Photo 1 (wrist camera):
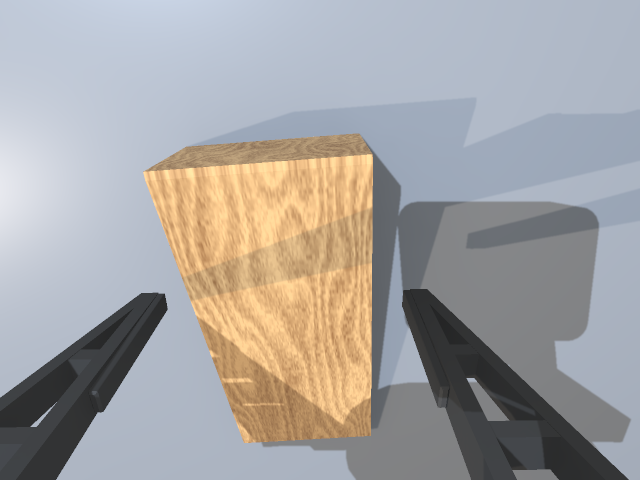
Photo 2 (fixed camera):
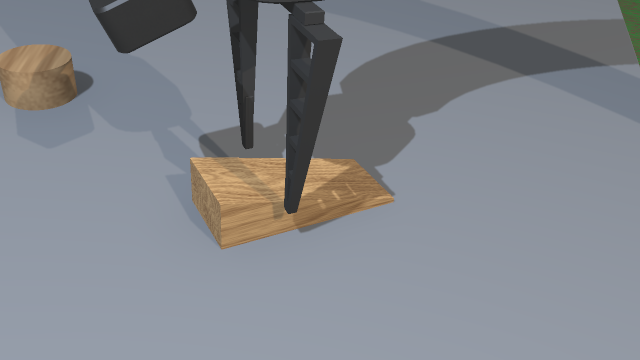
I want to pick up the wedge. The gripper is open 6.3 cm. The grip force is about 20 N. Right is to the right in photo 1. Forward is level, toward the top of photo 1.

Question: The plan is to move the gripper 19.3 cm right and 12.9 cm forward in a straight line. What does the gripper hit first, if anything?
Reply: The wedge
